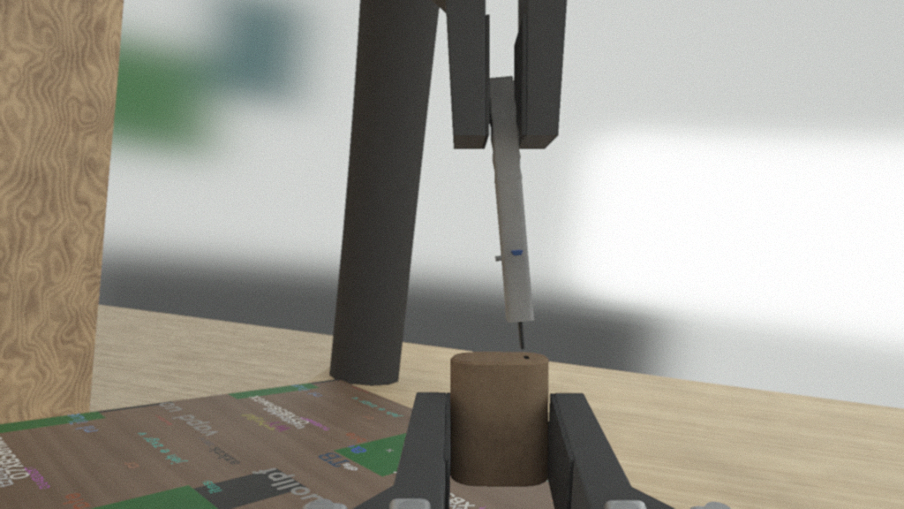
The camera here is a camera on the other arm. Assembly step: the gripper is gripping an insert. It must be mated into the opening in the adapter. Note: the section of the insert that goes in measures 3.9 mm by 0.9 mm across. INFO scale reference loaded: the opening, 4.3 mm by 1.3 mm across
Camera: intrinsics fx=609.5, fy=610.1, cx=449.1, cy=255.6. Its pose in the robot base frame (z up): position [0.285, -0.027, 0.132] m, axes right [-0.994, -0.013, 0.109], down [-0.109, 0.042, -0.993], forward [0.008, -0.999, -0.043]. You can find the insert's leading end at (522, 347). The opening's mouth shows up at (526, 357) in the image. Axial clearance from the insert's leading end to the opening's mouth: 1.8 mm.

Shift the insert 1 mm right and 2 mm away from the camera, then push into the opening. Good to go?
No. That move goes the wrong way. Tilt the insert's rear end 5° right, pivoting on its tip. Move the insert 1 mm right and 2 mm toward the camera. Then guide it straight in.
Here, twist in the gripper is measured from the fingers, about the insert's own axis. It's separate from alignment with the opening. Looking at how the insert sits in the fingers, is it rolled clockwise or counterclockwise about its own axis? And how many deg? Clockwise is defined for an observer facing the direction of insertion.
Can't tell exactly from this view: probably between 21° clockwise and 8° counterclockwise. I'd look again from closer, or from another side.
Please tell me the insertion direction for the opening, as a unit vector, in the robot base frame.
[-0.11, 0.01, -0.99]
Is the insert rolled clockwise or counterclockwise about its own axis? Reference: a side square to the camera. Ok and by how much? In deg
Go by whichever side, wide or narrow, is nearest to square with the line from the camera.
Unclear from this view: somewhere between 2° clockwise and 28° counterclockwise. I'd look again from closer, or from another side.
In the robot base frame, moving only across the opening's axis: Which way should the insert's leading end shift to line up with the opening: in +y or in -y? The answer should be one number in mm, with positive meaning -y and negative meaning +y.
-3
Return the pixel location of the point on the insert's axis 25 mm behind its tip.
(513, 245)
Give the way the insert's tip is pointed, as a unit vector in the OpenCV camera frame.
[0.09, 1.00, 0.03]
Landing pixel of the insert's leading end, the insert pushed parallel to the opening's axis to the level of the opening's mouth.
(522, 355)
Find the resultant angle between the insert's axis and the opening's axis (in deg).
5
